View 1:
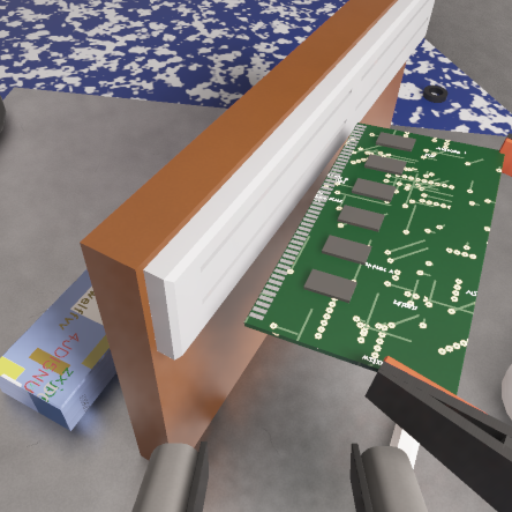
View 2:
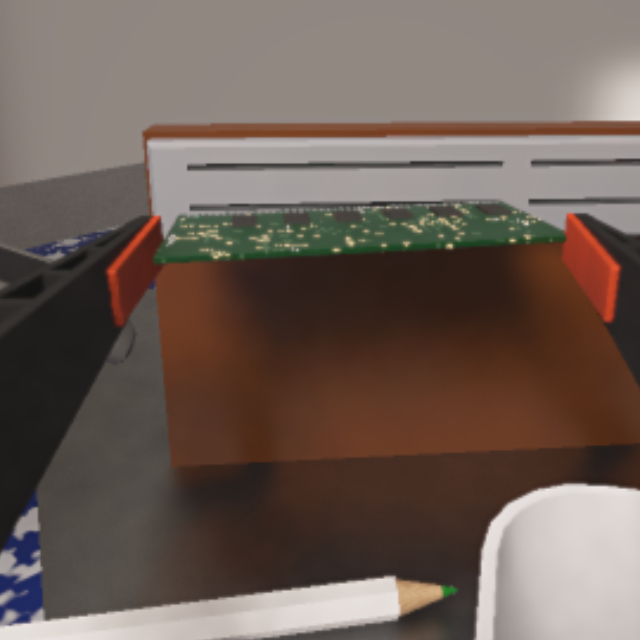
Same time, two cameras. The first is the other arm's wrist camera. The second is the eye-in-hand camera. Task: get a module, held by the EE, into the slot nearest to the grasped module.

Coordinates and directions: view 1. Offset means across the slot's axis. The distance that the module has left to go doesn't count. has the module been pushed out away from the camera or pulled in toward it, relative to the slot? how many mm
pulled in toward the camera, 2 mm
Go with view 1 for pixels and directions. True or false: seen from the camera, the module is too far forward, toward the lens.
True
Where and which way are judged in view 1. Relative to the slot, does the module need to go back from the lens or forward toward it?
Back from the lens, 2 mm.
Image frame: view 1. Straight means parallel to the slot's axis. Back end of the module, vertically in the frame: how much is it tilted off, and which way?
7°, up
